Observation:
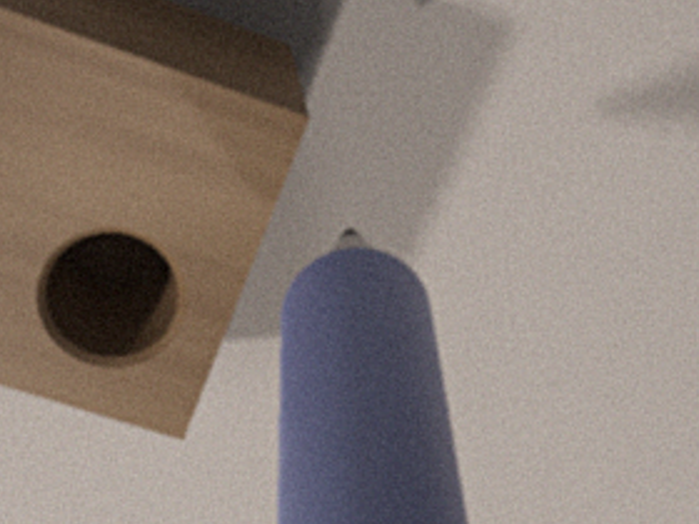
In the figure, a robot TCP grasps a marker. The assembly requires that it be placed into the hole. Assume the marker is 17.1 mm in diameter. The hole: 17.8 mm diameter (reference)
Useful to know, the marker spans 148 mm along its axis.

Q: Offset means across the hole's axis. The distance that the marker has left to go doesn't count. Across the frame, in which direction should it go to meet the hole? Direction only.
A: left
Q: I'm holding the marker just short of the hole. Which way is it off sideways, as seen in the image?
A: Right.
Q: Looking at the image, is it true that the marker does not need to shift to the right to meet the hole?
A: Yes
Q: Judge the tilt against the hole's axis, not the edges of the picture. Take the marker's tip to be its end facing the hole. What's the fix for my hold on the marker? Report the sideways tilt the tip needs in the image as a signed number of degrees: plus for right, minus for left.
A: -4°
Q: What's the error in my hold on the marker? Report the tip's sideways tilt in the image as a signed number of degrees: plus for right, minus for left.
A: 4°
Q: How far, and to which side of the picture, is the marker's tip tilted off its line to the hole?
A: 4° to the right
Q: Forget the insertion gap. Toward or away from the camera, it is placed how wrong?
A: Too much toward the camera
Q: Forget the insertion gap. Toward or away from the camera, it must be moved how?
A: Away from the camera
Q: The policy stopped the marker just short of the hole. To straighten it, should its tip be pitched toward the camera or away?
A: Its tip should be pitched toward the camera.
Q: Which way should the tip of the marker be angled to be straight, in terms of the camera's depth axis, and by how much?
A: Toward the camera, 3°
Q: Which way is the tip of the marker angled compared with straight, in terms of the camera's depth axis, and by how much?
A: Away from the camera, 3°
